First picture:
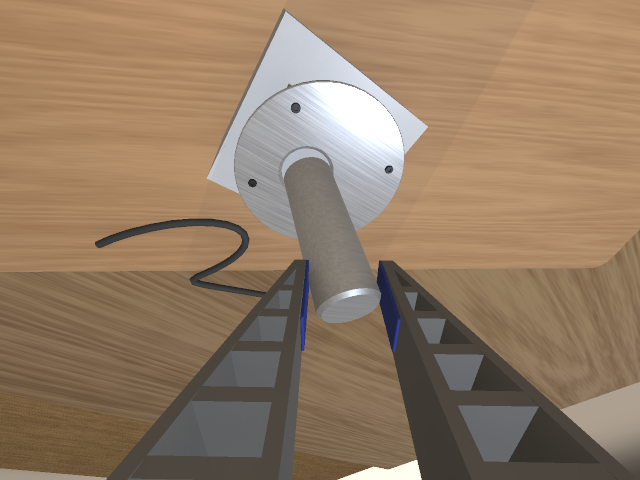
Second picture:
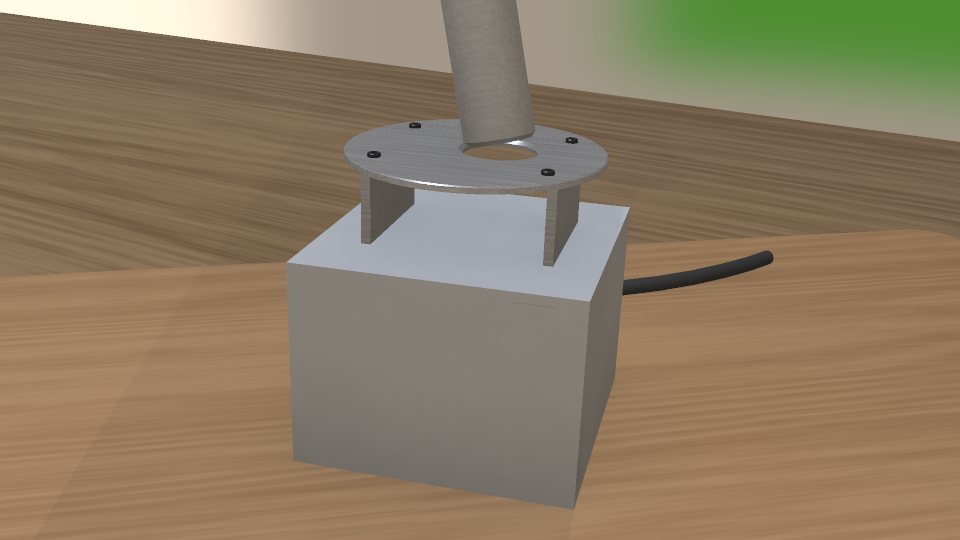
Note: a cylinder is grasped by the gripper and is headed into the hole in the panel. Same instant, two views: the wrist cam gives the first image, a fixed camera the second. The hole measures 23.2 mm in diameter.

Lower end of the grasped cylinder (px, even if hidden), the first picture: [307, 175]
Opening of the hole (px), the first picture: [306, 173]
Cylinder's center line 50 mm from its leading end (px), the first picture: [335, 263]
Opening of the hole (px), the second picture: [500, 149]
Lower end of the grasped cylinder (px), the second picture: [500, 141]
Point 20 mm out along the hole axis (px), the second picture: [503, 84]
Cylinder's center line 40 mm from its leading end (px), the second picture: [479, 8]
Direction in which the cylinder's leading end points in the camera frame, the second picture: [0.16, 0.97, 0.20]
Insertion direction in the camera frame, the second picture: [-0.03, 0.93, 0.36]
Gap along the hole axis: 3 mm
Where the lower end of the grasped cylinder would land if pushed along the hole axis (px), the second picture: [499, 149]
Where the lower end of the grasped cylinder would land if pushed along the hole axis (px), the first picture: [306, 173]
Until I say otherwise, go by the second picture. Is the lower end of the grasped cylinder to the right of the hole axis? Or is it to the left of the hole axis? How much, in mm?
0 mm
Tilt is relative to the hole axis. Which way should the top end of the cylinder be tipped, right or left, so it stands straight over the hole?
It should be tipped right.
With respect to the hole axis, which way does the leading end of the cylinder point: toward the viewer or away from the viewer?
Toward
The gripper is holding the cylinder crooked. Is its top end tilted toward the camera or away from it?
away
